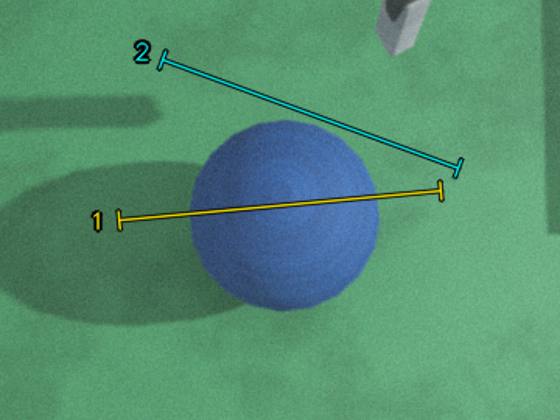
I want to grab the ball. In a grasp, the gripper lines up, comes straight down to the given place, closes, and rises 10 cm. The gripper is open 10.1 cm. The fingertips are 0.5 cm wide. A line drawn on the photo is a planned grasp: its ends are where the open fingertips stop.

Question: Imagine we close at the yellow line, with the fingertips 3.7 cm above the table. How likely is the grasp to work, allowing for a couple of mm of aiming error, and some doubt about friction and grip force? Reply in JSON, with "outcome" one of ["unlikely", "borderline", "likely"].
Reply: {"outcome": "likely"}
